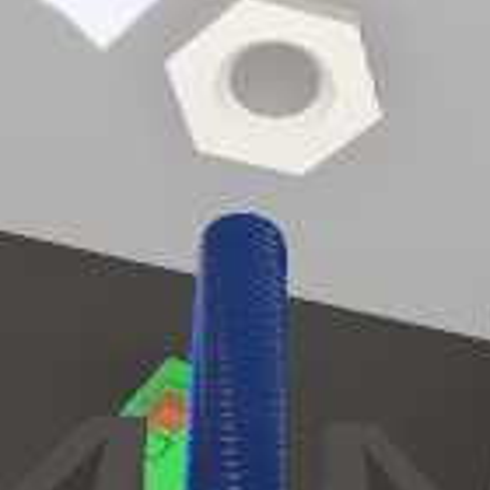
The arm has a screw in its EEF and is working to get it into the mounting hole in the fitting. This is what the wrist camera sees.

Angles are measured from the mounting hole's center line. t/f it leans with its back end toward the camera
true

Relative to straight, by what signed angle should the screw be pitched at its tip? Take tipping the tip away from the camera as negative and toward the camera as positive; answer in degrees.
+2°

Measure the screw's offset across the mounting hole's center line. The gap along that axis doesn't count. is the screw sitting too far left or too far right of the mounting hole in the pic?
too far left

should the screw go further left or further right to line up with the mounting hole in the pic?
further right

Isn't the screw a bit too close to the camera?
No

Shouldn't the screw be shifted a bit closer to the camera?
Yes
